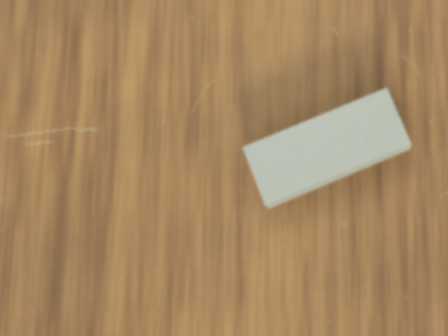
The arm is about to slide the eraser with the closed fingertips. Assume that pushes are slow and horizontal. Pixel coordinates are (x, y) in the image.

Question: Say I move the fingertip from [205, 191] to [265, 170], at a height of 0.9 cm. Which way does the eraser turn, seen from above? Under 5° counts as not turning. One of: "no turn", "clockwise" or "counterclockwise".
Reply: no turn
